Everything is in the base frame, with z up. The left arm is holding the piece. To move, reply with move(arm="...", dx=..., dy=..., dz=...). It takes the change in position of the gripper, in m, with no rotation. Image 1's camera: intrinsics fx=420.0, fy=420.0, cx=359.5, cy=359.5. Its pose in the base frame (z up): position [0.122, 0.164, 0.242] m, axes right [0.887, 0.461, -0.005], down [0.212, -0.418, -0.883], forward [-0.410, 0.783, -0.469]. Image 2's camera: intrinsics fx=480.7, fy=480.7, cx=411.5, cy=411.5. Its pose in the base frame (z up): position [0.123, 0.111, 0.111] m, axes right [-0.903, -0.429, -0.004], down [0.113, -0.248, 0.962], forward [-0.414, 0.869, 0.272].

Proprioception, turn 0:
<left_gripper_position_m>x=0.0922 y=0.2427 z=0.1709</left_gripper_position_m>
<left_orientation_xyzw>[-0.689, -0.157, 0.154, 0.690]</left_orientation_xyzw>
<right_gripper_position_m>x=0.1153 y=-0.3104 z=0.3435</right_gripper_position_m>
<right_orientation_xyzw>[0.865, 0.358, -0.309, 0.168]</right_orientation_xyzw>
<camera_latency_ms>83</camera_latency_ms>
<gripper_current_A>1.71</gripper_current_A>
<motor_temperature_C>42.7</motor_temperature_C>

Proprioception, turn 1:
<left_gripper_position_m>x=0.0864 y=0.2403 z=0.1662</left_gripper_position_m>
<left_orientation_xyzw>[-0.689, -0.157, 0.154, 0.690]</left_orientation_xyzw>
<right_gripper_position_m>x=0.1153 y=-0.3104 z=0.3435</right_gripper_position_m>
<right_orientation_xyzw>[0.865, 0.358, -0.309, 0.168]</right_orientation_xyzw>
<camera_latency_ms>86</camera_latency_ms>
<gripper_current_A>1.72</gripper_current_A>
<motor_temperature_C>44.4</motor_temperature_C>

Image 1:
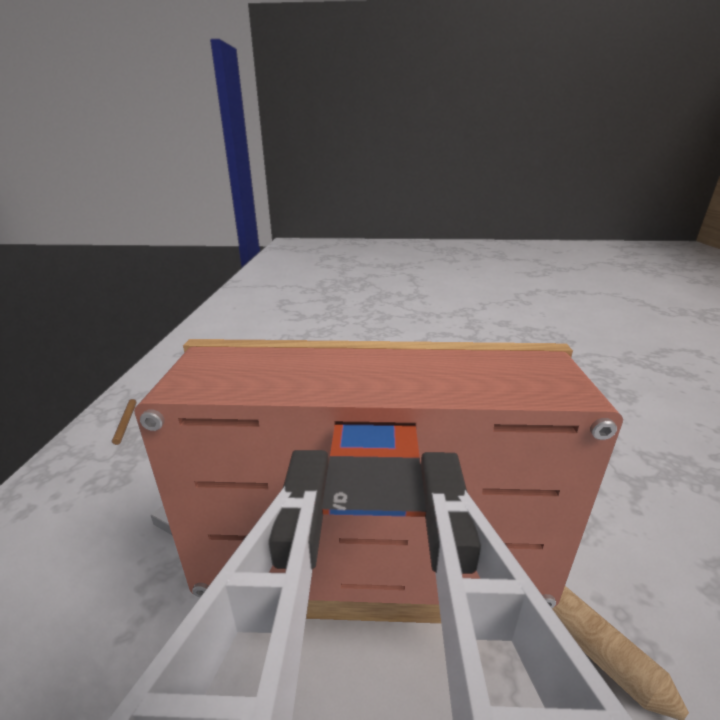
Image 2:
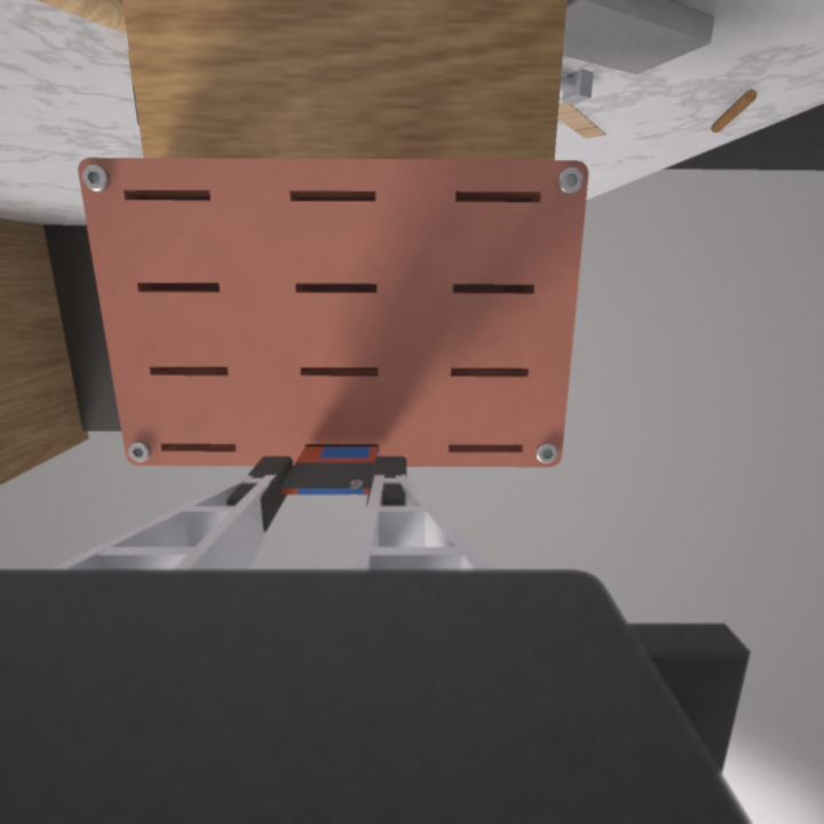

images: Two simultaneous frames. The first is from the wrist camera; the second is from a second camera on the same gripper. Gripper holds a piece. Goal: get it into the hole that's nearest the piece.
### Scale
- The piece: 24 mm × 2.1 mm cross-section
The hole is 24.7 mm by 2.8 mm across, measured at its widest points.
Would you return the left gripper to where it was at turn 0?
move(arm="left", dx=0.0058, dy=0.0024, dz=0.0047)
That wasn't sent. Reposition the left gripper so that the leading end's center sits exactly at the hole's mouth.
move(arm="left", dx=-0.0006, dy=0.0012, dz=0.0000)
